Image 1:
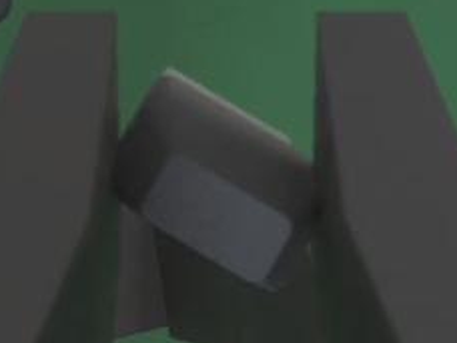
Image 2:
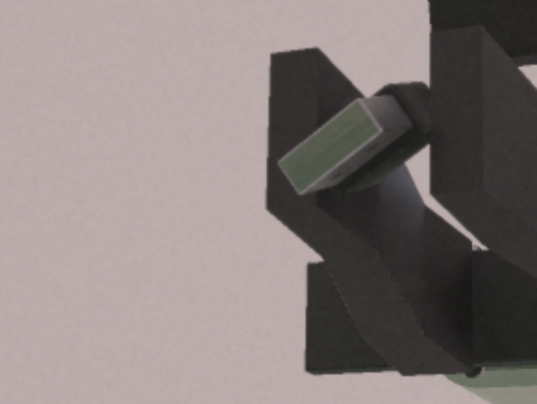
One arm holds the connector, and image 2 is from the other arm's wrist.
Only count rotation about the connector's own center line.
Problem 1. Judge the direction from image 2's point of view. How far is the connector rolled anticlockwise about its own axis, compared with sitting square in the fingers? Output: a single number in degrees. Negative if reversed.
30
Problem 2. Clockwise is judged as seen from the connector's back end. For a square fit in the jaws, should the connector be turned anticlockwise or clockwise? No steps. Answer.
Anticlockwise
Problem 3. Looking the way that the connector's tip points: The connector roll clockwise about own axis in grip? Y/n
Yes
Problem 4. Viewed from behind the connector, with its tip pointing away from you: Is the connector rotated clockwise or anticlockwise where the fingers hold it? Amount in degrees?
30 deg clockwise
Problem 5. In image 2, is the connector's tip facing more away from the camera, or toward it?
Toward
